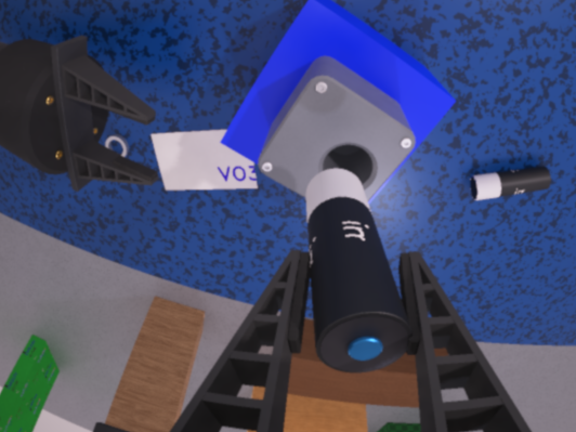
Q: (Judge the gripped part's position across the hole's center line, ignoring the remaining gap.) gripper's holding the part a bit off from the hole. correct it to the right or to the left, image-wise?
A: to the right
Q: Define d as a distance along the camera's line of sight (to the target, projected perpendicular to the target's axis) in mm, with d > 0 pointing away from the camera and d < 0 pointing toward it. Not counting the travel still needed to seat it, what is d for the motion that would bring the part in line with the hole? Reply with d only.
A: 9.7
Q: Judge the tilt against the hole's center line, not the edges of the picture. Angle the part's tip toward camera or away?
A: toward
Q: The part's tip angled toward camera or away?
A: away
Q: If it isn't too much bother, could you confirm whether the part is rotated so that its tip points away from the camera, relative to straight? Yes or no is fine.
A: Yes
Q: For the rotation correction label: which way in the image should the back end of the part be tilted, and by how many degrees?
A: Left, 5°
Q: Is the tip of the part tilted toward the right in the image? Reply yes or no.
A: no
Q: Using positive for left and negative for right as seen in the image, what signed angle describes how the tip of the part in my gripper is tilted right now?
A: 5°
